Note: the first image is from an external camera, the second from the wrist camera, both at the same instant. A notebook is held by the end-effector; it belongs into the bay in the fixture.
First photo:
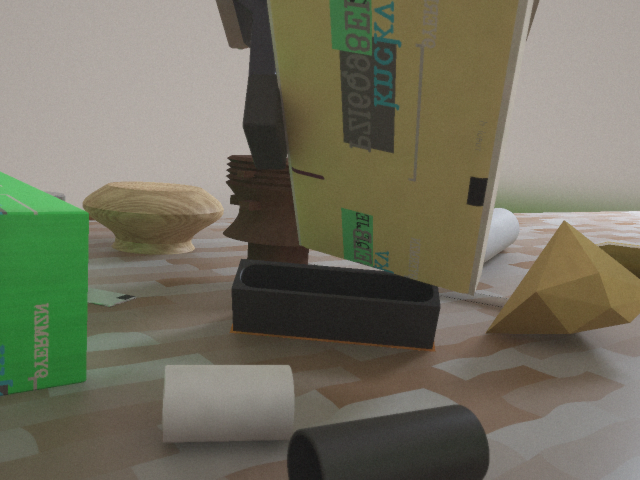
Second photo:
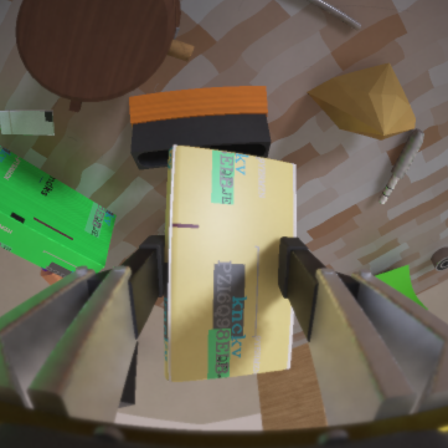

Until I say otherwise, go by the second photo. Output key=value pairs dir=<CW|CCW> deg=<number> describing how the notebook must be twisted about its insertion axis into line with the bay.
dir=CCW deg=20
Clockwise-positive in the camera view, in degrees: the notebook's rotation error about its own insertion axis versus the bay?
20°
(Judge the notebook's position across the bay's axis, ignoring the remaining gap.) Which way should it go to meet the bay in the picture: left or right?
Left
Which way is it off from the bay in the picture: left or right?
Right
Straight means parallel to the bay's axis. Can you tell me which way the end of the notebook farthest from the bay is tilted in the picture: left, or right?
Left
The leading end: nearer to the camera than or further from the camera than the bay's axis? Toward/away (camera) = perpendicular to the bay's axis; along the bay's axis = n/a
Nearer
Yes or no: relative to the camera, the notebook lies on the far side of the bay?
No
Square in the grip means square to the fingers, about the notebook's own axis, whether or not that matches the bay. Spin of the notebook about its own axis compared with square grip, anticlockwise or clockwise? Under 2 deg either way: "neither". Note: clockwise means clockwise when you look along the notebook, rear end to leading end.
Clockwise
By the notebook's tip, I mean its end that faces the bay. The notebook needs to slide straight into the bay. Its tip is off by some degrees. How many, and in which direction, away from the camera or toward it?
14 degrees, toward the camera.
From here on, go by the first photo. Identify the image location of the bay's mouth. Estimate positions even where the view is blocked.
[336, 281]
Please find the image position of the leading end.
[385, 258]
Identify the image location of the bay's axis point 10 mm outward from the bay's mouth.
[338, 260]
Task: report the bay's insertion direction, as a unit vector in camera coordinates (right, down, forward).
[-0.04, 0.83, 0.55]
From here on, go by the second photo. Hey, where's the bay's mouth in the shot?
[201, 154]
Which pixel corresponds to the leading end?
[234, 156]
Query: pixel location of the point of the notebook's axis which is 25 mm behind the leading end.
[234, 201]
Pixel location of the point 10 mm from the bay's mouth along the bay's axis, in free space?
[202, 169]
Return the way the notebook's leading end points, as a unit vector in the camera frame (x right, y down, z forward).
[0.02, -1.00, -0.05]
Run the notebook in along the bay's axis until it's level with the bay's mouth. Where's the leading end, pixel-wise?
[233, 145]
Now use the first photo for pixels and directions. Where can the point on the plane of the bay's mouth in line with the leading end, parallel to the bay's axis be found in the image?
[383, 274]
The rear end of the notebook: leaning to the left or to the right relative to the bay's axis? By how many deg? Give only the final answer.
5 deg left
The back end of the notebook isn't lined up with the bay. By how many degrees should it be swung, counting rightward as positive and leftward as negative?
+5°
